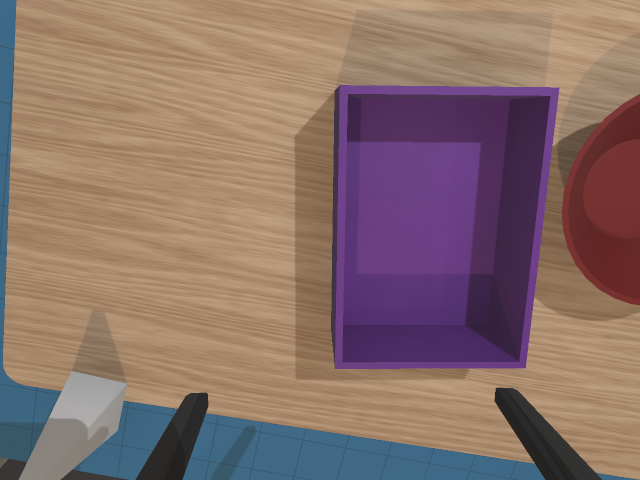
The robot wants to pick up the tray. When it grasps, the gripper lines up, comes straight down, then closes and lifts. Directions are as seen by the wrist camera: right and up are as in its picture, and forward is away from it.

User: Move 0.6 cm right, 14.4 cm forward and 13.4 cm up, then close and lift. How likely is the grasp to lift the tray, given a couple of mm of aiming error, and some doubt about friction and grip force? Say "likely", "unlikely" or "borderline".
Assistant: unlikely

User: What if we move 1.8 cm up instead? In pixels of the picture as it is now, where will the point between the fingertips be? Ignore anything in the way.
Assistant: (351, 326)

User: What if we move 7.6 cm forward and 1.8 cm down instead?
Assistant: (340, 382)

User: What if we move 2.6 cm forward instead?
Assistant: (346, 369)

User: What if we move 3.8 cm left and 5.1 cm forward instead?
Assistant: (236, 351)

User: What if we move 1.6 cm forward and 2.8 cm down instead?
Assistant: (348, 473)

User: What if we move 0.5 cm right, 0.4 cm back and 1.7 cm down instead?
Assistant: (371, 469)

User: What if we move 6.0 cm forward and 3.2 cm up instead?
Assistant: (341, 263)

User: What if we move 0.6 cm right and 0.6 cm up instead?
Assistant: (377, 372)
